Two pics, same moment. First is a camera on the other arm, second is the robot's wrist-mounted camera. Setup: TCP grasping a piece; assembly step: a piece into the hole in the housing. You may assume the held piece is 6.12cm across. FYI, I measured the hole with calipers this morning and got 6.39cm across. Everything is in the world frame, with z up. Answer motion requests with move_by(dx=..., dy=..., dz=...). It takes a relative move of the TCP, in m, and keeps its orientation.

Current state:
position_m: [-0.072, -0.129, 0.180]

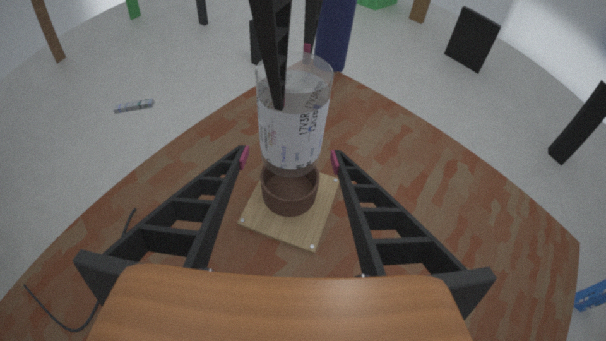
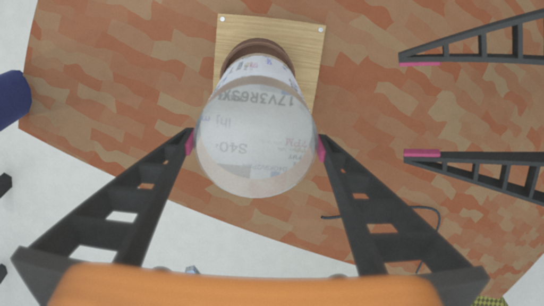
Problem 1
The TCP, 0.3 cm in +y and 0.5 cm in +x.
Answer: move_by(dx=0.005, dy=0.003, dz=0.000)
